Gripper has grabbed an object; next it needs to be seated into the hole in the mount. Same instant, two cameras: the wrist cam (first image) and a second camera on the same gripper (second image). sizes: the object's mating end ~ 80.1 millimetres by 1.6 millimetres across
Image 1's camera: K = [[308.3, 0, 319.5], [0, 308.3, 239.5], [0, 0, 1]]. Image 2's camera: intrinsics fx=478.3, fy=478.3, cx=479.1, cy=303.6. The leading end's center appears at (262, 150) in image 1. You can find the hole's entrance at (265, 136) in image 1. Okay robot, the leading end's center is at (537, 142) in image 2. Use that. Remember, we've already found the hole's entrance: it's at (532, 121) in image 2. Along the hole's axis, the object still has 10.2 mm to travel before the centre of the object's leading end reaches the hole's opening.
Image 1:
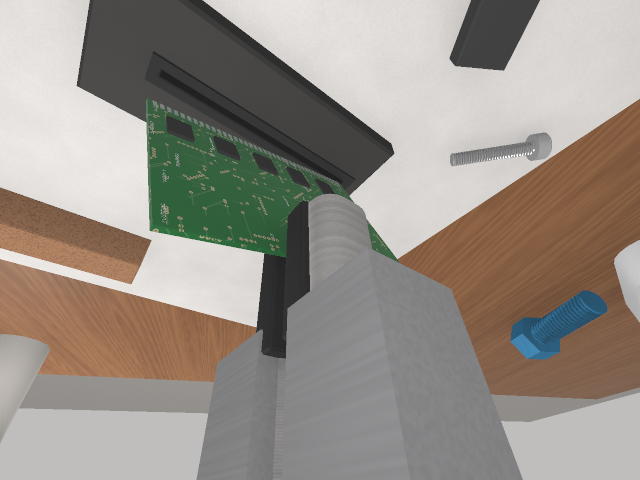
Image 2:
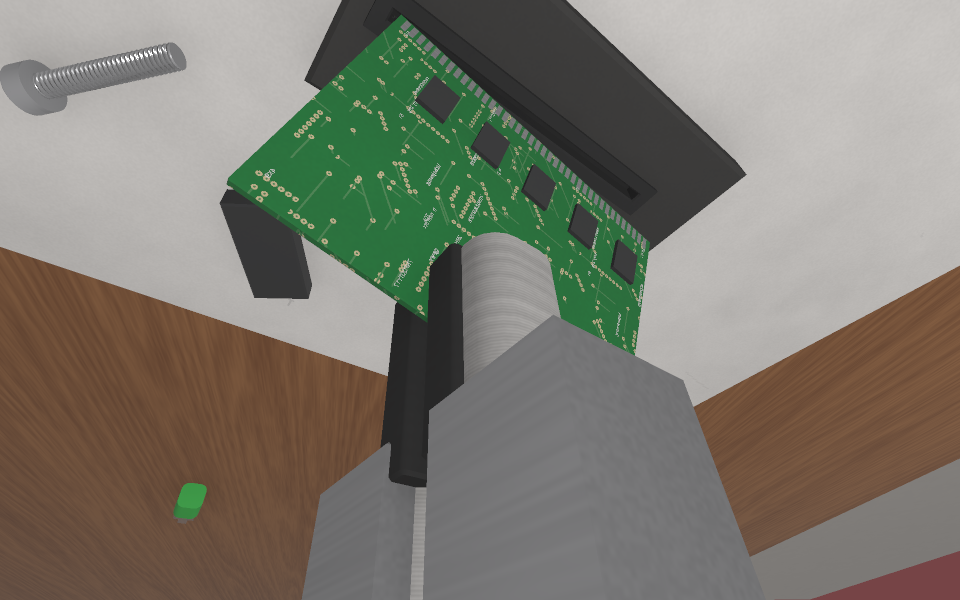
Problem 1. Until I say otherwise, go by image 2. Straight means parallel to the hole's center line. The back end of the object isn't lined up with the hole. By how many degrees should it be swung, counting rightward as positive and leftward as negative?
+20.8°
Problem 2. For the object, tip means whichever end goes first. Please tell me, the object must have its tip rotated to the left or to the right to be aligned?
To the left.
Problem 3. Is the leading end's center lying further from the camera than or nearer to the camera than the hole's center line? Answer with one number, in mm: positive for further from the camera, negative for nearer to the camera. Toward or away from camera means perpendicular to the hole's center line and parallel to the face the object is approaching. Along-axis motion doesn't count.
0.2
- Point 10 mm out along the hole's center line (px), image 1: (262, 151)
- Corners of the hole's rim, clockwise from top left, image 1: (164, 72), (342, 180), (338, 184), (162, 78)
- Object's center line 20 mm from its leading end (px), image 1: (277, 179)
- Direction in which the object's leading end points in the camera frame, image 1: [-0.38, -0.67, 0.65]
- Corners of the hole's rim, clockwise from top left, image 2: (397, 13), (636, 193), (630, 199), (391, 23)
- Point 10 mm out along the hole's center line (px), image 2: (537, 141)
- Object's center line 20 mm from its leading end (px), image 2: (515, 192)
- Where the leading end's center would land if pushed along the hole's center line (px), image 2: (531, 122)
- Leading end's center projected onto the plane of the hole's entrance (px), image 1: (265, 136)
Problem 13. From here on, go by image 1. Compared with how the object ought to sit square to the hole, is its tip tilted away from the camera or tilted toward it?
Away from the camera
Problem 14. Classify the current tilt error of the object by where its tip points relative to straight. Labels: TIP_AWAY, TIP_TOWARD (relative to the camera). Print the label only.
TIP_AWAY
